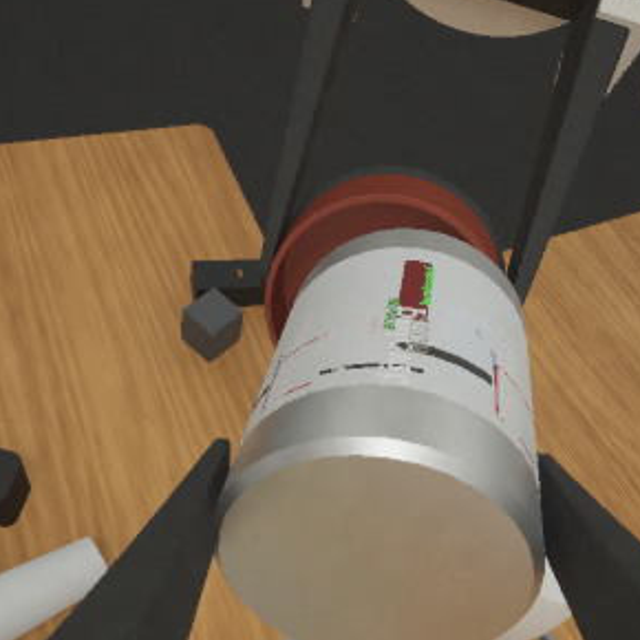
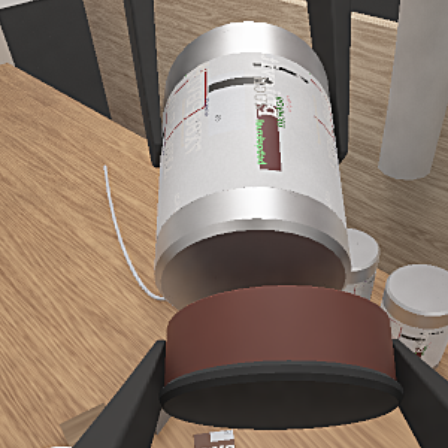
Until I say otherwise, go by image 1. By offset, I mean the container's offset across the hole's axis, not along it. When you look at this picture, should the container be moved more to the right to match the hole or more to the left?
left
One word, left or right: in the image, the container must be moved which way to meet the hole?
left
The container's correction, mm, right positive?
-8 mm
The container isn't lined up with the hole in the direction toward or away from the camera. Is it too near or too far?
Too near
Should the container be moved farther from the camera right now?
Yes
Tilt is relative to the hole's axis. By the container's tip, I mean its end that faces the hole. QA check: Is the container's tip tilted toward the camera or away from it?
The tip is tilted 5° toward the camera.
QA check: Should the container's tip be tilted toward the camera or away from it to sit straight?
The tip should be tilted 5° away from the camera.
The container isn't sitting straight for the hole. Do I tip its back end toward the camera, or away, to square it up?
Toward
